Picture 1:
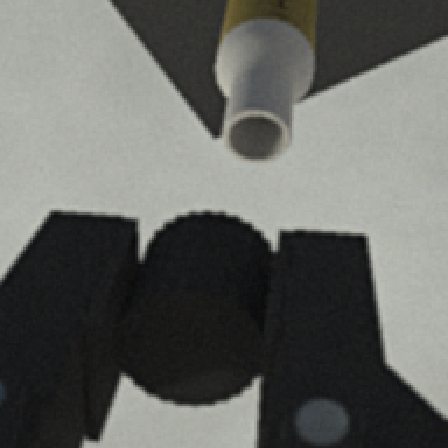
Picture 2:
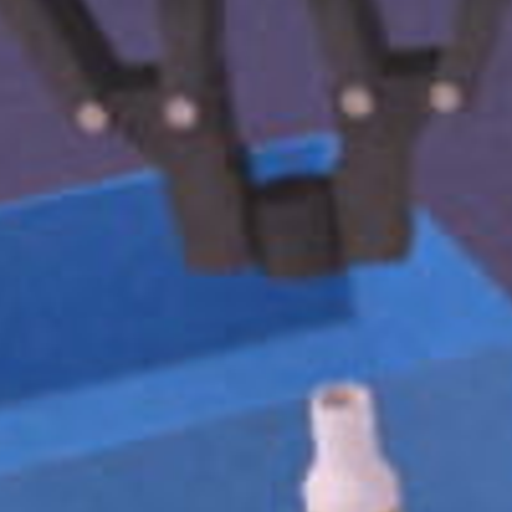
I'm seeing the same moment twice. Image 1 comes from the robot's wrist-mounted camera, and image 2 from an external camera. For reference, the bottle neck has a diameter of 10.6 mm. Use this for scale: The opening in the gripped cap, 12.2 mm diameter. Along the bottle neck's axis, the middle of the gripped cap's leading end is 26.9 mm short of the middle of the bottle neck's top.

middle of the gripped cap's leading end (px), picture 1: (211, 265)
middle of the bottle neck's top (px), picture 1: (256, 138)
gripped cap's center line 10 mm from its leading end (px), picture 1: (196, 323)
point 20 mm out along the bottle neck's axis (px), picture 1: (245, 231)
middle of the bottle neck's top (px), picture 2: (341, 398)
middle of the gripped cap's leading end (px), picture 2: (306, 264)
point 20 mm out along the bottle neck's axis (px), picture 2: (330, 300)
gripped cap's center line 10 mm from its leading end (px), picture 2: (298, 210)
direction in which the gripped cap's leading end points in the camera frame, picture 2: [0.05, 0.89, 0.45]
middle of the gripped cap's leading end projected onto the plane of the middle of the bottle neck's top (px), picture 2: (321, 396)
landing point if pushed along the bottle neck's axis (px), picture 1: (232, 133)

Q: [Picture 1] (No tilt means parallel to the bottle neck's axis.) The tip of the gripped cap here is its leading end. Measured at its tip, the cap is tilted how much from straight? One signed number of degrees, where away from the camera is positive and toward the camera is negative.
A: +5.7°

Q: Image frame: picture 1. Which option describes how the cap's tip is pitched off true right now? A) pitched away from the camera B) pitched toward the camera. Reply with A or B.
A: A

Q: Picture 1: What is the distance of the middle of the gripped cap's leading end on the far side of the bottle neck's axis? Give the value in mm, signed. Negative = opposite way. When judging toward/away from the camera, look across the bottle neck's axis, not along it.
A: 0

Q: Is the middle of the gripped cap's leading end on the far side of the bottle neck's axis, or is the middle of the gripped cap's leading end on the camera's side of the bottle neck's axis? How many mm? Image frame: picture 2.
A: far side, 1 mm

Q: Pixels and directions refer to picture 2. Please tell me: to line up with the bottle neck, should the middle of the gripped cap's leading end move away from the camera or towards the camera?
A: towards
